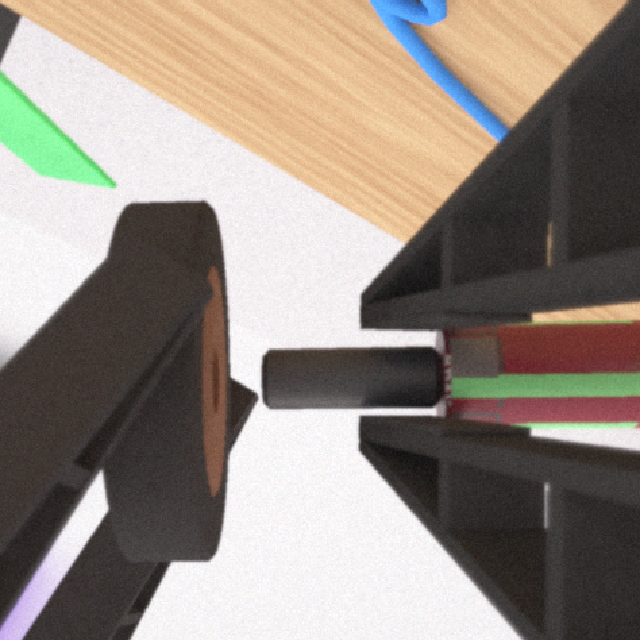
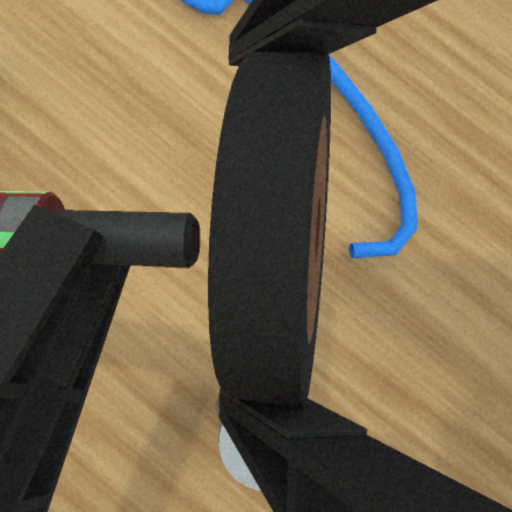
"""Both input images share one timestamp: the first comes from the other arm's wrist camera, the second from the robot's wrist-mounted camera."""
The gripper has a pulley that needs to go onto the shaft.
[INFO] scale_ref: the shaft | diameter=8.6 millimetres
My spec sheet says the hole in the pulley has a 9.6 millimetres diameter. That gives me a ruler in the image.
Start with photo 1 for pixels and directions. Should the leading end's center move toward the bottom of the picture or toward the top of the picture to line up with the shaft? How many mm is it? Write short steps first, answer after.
Leading end at (216,380), shaft at (262,379)
Gap along the axis ≈ 7.0 mm
Pushed straight on, it lands at (264,380)
Its miss has a component of 0.5 px toward the bottom of the picture
Scale that way ≈ 7.11 px/mm
Offset = 0.5 / 7.11 = 0.1 mm
Answer: 0.1 mm up
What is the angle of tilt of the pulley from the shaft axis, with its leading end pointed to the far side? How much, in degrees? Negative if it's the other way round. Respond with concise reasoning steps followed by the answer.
Leading end at (216,380)
10 mm back along its center line: (147,381)
If it were straight, that would be at (147,381)
The difference has a component of 0.6 px to the near side
At about 1.56 px/mm, that's 0.6 / 1.56 = 0.4 mm
Its back end leans asin(0.4 / 10) = 2° that way, so its leading end points to the far side
Answer: 2
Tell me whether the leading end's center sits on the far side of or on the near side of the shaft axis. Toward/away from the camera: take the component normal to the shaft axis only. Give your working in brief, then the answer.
Photo 1: leading end at (216,380), shaft at (262,379)
Photo 2: leading end at (242,224), shaft at (195,240)
Let g be the gap along the axis, d the offset away from photo 1's camera, and s the offset downward in photo 1
s ≈ 0.1 mm
In photo 1 it looks 6.7 mm out along the axis: 1.0 g - 0.09 d = 6.7
In photo 2 it looks -2.7 mm across the axis (down is positive): -0.98 d - 0.21 s = -2.7
Solving: g = 6.9 mm, d = 2.7 mm
Answer: Far side
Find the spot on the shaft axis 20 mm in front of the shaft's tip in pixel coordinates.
(122,381)
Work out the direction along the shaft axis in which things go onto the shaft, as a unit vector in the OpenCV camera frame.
[0.99, -0.02, -0.13]
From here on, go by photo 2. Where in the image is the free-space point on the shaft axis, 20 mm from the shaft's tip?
(332,245)
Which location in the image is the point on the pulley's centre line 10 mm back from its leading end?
(311,229)
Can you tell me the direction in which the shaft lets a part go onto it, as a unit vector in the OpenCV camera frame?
[-0.95, -0.02, 0.32]
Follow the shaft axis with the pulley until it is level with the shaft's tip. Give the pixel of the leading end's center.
(197,223)
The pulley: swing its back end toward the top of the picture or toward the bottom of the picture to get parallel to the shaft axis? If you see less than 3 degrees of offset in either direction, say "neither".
neither
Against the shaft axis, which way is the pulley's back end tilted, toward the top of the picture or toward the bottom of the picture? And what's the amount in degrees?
2 degrees down
